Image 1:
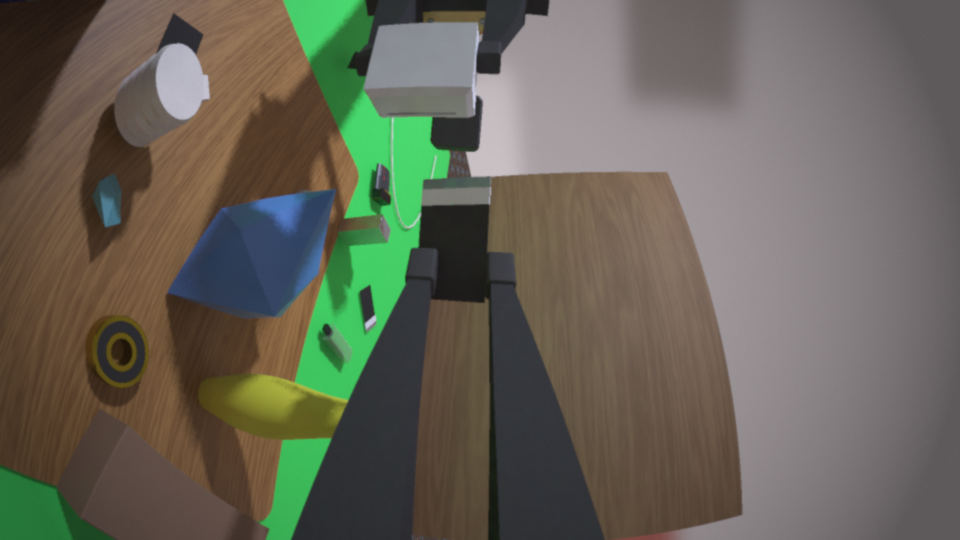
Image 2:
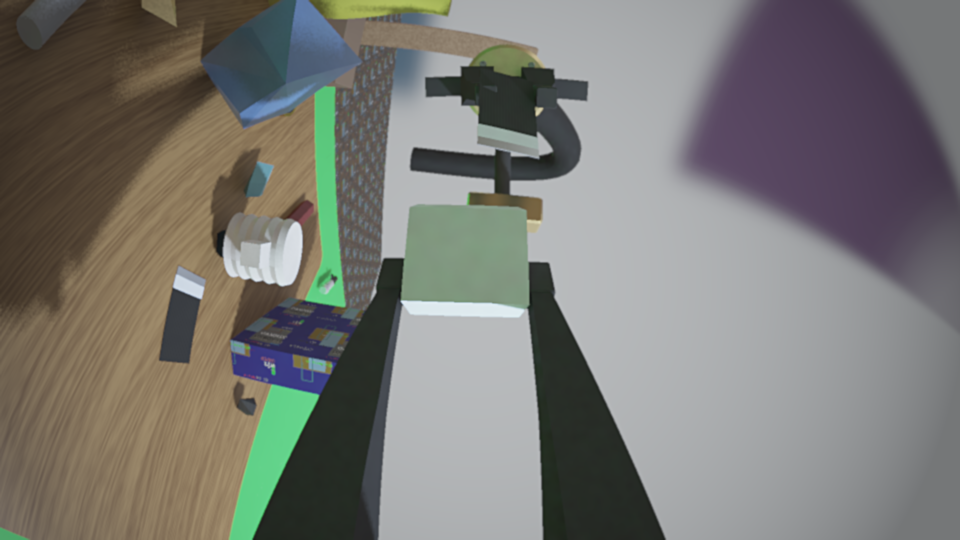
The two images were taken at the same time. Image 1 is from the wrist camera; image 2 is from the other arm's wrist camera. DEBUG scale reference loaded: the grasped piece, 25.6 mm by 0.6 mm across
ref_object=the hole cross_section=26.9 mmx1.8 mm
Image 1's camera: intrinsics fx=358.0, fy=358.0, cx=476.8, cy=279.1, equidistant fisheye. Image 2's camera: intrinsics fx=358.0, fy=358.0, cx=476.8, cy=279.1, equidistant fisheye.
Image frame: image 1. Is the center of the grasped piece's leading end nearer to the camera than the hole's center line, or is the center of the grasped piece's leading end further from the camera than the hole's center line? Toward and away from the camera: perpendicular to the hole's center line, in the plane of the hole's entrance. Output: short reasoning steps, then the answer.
Tip at (456, 177), hole at (420, 113)
Gap along the axis ≈ 26.8 mm
Pushed straight in, it lands at (461, 112)
Its miss has a component of 4.7 px nearer to the camera
Scale that way ≈ 1.24 px/mm
Offset = 4.7 / 1.24 = 3.8 mm
=> Nearer

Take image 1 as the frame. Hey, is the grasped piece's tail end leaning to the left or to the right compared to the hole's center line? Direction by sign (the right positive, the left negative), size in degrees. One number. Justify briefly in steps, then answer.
Tip at (456, 177)
30 mm back along its center line: (450, 261)
If it were straight, that would be at (449, 261)
The difference has a component of 1.2 px to the right
At about 2.9 px/mm, that's 1.2 / 2.9 = 0.4 mm
Its tail end leans asin(0.4 / 30) = 1° that way, so its tip points to the left
=> 1

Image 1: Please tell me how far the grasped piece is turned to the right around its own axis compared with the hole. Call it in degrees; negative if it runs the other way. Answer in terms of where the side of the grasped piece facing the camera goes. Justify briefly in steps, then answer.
Across its tip, its midline runs from (424, 179) to (489, 176)
Matched to the hole, that would run from (422, 176) to (490, 179)
So it's rolled about 15° to the left
=> -15

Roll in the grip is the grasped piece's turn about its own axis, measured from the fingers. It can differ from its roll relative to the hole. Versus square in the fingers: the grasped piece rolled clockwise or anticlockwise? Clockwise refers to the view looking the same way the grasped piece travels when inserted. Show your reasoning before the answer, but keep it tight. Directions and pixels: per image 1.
Across its tip, its midline runs from (424, 179) to (489, 176)
Square in the fingers, that would run from (421, 176) to (490, 179)
So it's rolled about 19° anticlockwise
=> Anticlockwise
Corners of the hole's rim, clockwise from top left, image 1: (386, 113), (455, 113), (455, 115), (388, 115)
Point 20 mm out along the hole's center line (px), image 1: (415, 160)
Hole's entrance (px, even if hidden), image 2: (465, 208)
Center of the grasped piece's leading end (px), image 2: (509, 151)
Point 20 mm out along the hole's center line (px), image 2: (467, 161)
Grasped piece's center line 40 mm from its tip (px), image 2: (507, 80)
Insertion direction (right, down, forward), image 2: [-0.02, 0.96, -0.28]
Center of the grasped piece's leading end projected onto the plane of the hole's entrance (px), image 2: (510, 211)

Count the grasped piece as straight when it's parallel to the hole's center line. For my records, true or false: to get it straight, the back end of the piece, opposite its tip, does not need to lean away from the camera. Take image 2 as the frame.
False

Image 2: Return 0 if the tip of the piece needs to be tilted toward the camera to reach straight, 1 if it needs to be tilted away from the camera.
0

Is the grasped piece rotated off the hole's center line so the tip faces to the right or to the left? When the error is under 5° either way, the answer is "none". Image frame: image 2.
none

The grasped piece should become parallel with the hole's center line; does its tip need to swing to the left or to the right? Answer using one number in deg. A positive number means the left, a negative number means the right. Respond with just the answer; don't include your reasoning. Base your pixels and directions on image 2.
-1
